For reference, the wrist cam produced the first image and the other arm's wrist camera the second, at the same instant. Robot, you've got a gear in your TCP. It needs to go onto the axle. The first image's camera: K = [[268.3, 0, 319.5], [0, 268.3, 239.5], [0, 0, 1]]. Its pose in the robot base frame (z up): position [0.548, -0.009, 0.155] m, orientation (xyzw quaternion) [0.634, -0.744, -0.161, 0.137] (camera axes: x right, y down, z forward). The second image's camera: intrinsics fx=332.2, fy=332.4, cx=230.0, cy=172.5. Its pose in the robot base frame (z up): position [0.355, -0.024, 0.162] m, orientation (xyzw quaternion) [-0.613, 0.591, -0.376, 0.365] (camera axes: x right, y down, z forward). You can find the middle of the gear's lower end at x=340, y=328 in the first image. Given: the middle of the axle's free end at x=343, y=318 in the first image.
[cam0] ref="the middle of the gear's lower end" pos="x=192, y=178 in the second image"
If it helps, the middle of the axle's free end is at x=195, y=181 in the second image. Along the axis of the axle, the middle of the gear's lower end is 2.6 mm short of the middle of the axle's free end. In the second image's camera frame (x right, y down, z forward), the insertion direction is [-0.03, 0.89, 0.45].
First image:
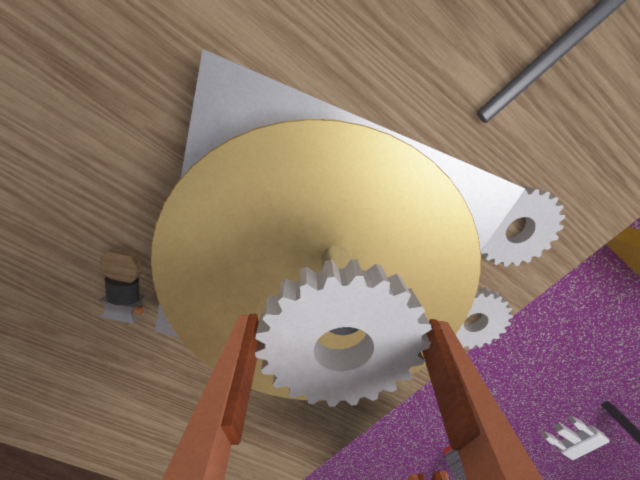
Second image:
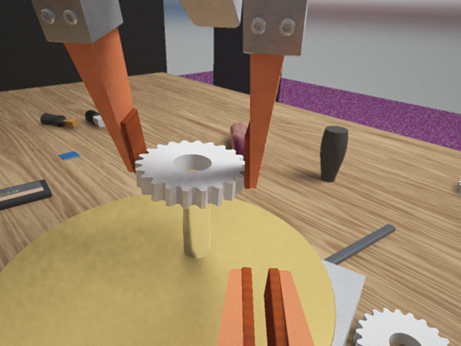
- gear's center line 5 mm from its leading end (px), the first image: x=342, y=341
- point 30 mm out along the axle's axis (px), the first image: x=355, y=415
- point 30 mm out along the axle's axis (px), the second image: x=194, y=119
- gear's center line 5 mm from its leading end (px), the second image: x=192, y=168
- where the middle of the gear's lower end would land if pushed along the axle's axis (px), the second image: x=192, y=183
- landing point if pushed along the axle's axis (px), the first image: x=340, y=323
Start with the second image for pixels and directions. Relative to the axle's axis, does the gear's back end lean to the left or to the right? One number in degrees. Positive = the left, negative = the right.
-2
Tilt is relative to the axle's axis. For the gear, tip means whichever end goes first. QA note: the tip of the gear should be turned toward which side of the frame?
Right
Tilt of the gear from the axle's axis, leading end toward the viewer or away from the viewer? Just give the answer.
away
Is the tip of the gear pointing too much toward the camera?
No
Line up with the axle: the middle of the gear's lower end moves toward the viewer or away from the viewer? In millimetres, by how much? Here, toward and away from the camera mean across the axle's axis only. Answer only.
away, 1 mm
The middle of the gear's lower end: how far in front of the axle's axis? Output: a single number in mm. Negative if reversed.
1
